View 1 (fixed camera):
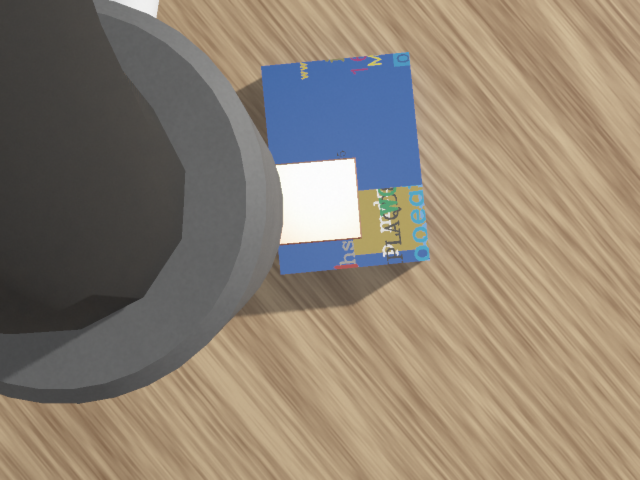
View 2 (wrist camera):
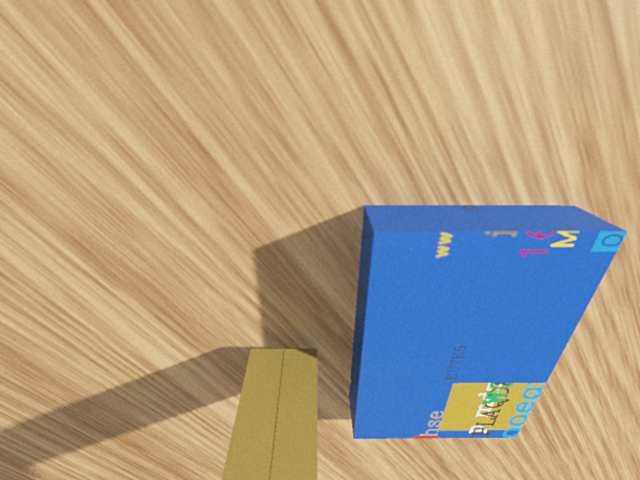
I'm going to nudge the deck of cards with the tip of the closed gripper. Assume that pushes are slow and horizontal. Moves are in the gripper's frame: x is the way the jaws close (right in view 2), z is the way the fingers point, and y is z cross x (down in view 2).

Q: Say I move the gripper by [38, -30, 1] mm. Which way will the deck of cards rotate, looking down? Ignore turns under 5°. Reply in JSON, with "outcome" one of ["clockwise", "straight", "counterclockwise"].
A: {"outcome": "clockwise"}

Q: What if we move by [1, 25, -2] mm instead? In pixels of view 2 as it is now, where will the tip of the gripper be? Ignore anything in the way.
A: [290, 407]
